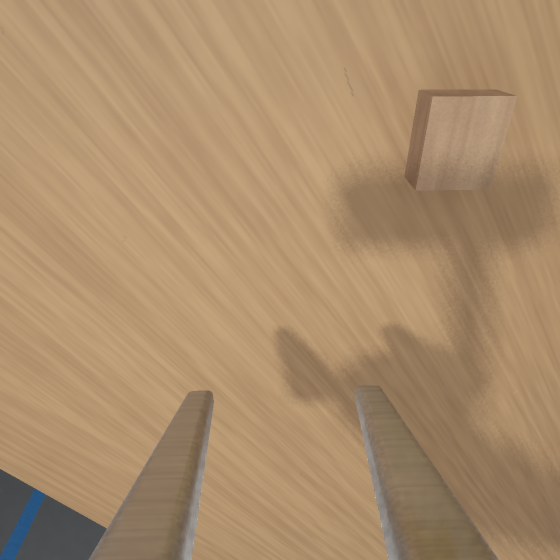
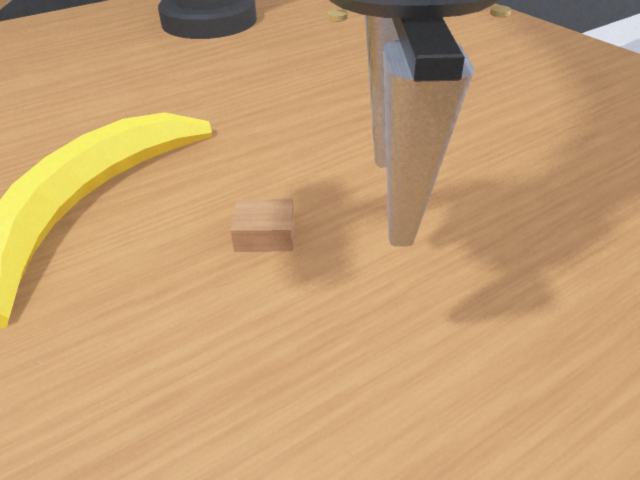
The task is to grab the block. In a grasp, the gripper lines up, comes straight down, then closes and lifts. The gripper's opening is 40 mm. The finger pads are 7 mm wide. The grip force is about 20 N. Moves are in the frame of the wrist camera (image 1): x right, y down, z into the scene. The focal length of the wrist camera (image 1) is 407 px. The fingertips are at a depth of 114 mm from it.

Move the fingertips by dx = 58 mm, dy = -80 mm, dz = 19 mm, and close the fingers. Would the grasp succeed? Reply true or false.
true
